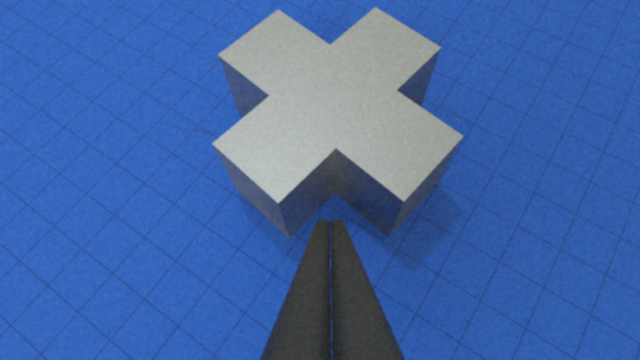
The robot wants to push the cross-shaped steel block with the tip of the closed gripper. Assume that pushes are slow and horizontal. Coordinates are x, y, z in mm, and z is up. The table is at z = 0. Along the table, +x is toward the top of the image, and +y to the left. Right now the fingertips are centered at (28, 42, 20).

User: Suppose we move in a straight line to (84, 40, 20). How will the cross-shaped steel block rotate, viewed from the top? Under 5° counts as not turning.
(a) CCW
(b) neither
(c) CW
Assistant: b

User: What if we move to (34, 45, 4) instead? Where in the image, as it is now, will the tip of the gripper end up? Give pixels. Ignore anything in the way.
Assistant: (321, 232)

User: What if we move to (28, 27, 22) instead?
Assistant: (378, 233)

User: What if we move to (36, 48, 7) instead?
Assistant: (312, 224)

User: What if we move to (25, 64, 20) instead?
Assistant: (260, 245)
